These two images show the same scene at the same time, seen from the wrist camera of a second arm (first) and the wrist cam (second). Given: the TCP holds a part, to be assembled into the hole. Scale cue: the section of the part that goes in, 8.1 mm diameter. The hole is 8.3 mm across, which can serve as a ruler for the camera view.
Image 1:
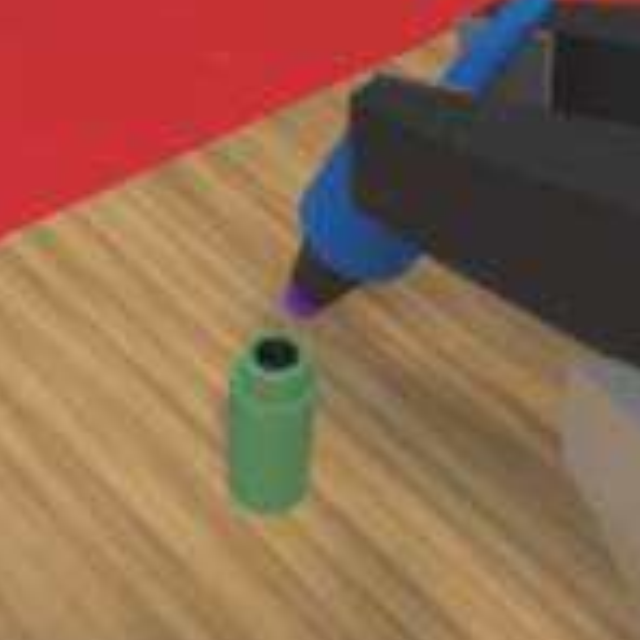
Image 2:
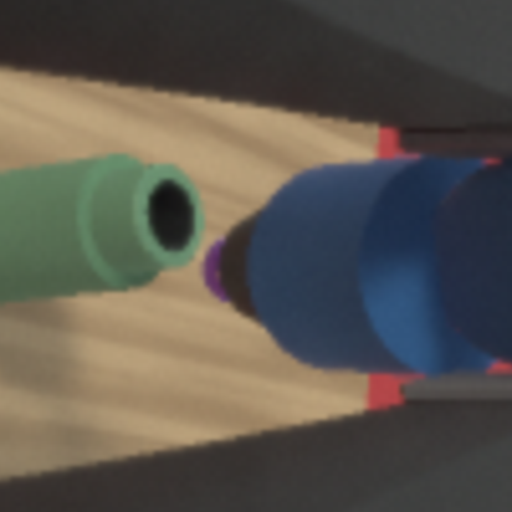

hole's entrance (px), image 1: (275,353)
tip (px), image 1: (303,300)
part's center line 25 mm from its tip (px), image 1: (362,223)
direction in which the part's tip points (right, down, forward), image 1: [-0.35, 0.49, 0.79]
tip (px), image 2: (231,269)
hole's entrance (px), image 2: (171,215)
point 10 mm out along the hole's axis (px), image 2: (236,207)
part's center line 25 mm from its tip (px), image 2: (344,267)
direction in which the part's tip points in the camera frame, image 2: [-0.62, 0.01, 0.79]
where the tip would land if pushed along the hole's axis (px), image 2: (175,275)
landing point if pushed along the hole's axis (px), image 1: (300,333)
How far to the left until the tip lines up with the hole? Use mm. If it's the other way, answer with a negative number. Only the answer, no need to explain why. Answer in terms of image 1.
4.3
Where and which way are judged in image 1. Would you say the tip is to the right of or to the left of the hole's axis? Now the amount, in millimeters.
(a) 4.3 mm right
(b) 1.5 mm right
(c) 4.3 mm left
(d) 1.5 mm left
a
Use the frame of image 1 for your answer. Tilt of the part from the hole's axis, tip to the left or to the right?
left
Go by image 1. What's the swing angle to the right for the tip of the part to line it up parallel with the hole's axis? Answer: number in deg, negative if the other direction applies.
21
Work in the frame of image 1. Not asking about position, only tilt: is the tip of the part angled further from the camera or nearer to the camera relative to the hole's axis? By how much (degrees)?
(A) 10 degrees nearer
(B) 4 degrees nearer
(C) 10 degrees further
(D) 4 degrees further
C
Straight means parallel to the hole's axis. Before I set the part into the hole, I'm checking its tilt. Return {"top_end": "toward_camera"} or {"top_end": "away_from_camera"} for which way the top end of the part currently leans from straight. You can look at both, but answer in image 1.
{"top_end": "toward_camera"}
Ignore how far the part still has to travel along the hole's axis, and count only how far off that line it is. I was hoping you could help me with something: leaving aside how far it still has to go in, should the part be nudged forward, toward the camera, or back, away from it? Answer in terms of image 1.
forward
